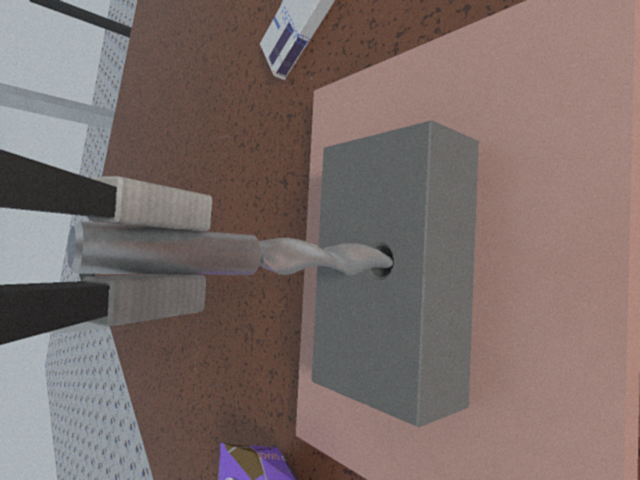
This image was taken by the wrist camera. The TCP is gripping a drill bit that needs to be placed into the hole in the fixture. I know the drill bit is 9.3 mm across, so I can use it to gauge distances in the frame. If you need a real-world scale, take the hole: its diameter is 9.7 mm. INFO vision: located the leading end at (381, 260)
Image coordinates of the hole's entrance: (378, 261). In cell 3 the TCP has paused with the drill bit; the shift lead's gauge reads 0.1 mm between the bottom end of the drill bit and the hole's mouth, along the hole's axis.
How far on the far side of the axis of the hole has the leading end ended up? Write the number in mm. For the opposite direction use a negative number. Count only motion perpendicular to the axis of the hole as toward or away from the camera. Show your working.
Leading end at (381, 260), hole at (378, 261)
Gap along the axis ≈ 0.1 mm
Pushed straight in, it lands at (381, 260)
Its miss has a component of 2.5 px nearer to the camera
Scale that way ≈ 2.49 px/mm
Offset = 2.5 / 2.49 = 1.0 mm
=> -1.0
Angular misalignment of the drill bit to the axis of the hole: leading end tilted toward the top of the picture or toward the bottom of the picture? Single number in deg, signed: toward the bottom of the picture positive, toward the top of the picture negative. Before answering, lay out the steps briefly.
Leading end at (381, 260)
50 mm back along its center line: (234, 254)
If it were straight, that would be at (234, 254)
The difference has a component of 0.0 px toward the top of the picture
At about 4.43 px/mm, that's 0.0 / 4.43 = 0.0 mm
Its back end leans asin(0.0 / 50) = 0° that way
=> 0
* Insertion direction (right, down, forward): [0.76, 0.06, 0.65]
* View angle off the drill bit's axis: 41°
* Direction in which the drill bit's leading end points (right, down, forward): [0.76, 0.06, 0.65]
